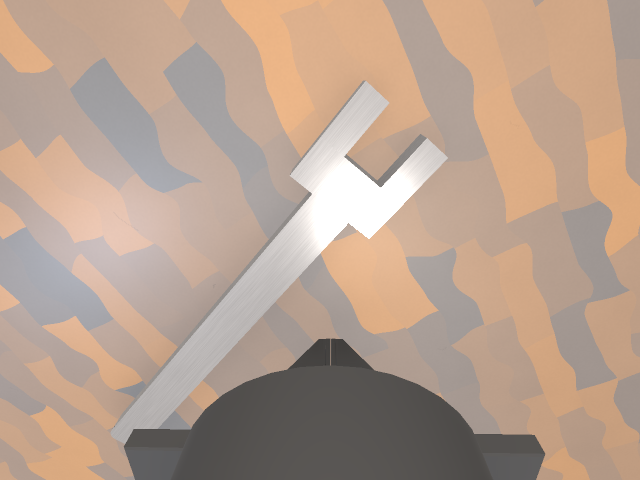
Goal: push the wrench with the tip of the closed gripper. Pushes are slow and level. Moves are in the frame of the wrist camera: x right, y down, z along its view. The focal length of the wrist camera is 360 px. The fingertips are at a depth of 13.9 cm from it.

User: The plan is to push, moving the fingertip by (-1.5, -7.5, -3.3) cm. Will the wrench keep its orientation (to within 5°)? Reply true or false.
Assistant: false
